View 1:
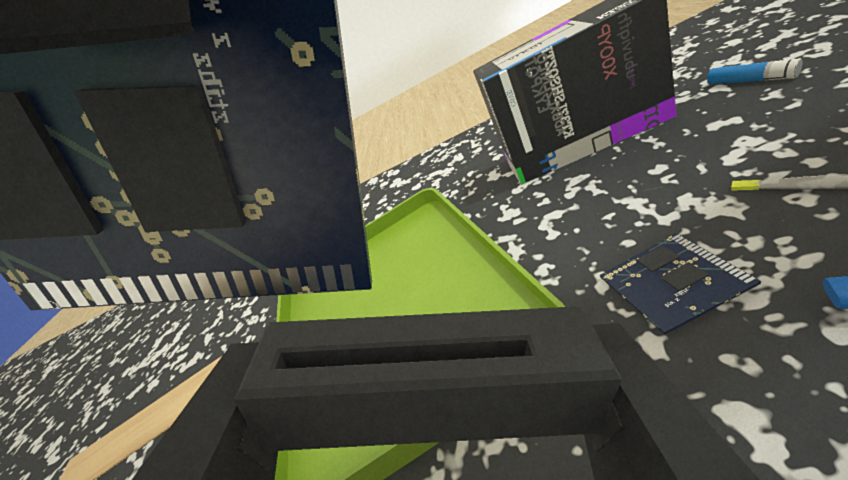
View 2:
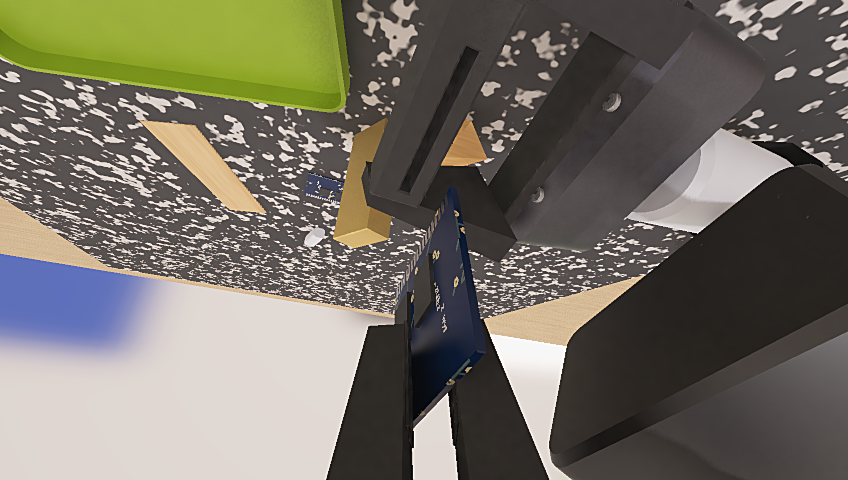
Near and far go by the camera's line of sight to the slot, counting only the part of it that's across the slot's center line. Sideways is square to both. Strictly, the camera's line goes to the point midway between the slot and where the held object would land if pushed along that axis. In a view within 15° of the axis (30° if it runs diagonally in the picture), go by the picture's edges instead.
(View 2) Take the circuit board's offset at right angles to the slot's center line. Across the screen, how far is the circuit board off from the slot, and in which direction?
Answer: 6.4 mm to the left

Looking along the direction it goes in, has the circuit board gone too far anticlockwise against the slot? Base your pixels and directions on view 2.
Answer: Yes

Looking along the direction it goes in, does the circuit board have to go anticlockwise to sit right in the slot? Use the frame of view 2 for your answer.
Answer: No

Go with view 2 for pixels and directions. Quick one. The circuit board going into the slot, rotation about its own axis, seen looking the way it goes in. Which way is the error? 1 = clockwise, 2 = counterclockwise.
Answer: 2

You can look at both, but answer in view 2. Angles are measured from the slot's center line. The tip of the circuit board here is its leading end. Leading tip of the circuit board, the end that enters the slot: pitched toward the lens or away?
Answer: Away

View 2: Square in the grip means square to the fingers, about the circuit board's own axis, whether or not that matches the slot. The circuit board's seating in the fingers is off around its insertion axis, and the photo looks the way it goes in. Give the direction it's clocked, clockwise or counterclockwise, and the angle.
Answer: clockwise, 24°

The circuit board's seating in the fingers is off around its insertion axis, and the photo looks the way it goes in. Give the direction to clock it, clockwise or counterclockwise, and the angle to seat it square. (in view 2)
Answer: counterclockwise, 24°

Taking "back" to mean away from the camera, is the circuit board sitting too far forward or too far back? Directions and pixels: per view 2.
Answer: too far back

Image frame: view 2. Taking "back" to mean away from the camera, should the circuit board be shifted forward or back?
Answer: forward
